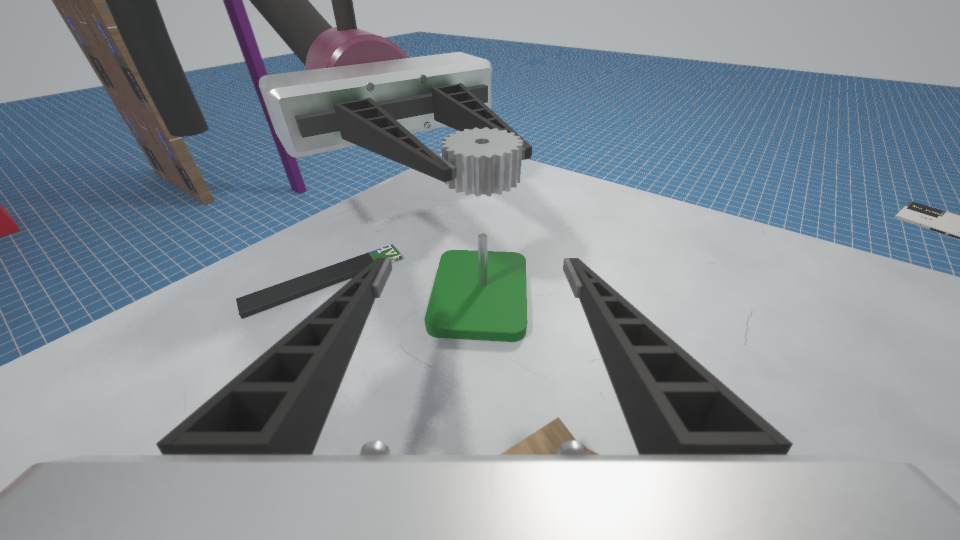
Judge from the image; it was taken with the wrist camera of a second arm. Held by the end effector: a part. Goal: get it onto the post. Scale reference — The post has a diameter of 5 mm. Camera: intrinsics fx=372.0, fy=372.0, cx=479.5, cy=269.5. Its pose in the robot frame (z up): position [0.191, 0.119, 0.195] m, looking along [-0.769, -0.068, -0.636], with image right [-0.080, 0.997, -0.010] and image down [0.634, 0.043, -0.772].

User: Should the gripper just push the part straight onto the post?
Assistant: Yes. It's lined up and straight, so guide it straight on.

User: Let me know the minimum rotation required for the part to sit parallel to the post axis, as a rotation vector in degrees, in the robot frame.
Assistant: [0, 0, 0]

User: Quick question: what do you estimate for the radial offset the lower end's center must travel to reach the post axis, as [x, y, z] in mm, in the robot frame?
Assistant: [0.0, 0.0, 0.0]

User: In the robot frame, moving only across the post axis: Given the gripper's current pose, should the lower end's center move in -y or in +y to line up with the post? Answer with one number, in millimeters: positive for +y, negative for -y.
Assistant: 0.0
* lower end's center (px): (482, 178)
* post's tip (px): (482, 236)
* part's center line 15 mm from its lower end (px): (482, 147)
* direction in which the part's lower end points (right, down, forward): [0.01, 0.77, 0.63]
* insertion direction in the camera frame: [0.01, 0.77, 0.64]
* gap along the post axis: 33.1 mm
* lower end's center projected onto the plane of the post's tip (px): (482, 236)
